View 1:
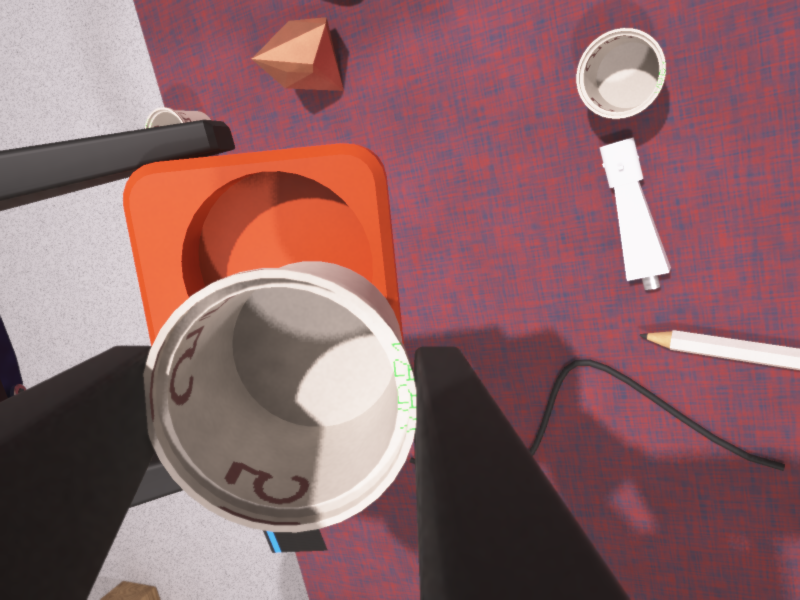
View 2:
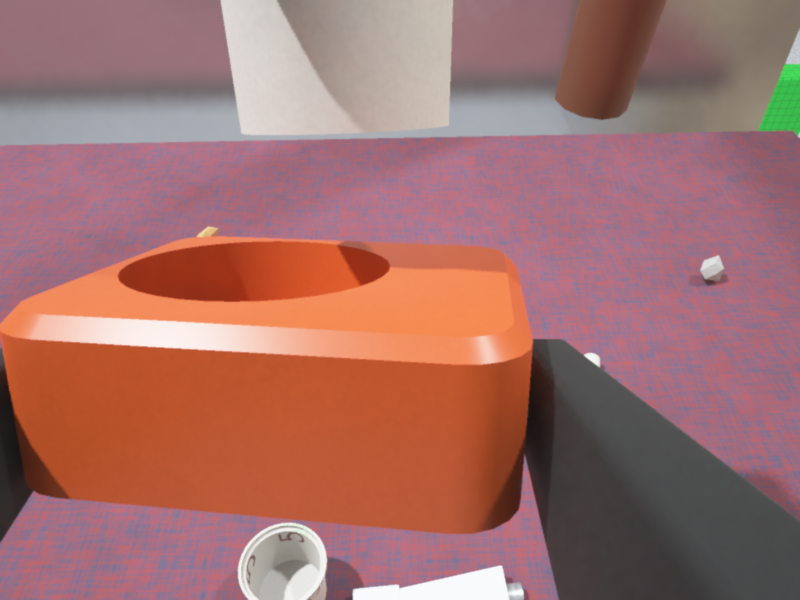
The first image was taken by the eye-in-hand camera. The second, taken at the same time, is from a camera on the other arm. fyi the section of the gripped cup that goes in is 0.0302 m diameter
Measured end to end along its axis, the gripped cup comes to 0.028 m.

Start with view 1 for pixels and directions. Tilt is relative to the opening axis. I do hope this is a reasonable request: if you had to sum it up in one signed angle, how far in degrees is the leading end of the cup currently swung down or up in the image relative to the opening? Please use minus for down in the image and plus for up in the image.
-2°

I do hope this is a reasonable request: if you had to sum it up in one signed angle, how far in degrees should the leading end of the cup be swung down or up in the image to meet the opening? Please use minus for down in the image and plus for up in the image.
+2°

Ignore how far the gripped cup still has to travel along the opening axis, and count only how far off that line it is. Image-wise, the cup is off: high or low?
Low

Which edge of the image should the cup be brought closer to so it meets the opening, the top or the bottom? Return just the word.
top

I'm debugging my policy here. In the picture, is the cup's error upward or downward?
Downward

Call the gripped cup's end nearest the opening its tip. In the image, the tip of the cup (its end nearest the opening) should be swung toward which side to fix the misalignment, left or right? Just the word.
left

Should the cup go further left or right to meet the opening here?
left

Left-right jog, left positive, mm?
9.5 mm

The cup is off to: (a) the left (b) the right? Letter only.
b
